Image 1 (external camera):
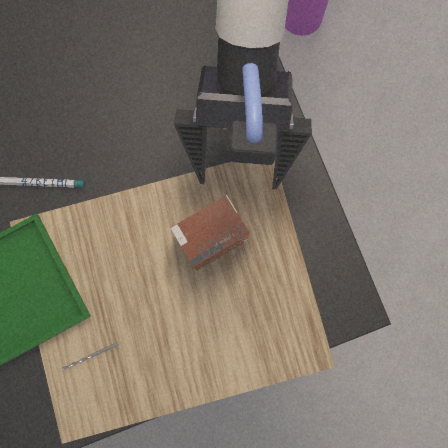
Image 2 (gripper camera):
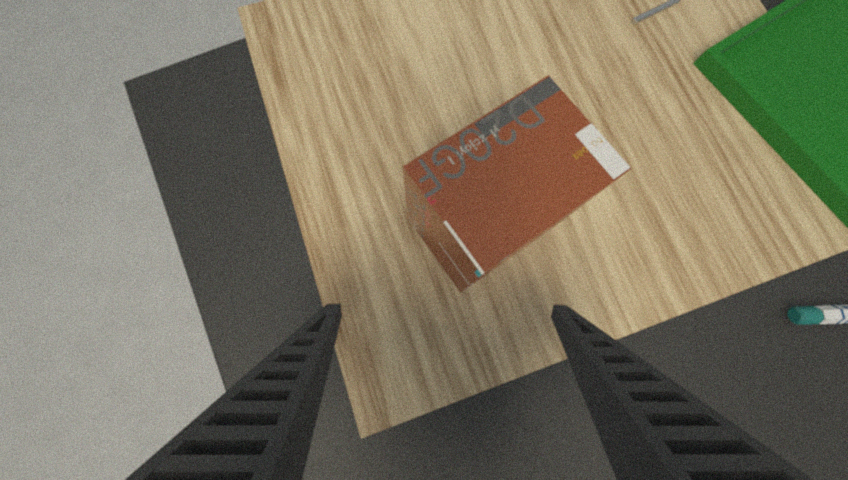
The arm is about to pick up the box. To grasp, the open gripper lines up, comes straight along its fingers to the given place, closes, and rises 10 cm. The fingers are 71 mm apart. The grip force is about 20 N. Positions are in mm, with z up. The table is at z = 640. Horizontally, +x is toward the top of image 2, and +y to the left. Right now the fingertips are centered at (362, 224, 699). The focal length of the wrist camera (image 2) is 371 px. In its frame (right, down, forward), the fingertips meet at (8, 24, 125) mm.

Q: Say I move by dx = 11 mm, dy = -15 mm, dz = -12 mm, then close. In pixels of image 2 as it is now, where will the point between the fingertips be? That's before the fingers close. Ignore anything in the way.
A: (483, 282)

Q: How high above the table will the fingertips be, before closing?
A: 48 mm

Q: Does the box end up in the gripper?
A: No

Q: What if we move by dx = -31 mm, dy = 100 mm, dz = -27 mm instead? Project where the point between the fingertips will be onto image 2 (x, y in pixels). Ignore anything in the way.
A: (181, 395)

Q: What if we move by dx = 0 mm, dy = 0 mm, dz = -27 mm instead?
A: (442, 313)

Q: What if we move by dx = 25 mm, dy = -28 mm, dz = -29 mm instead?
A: (505, 255)
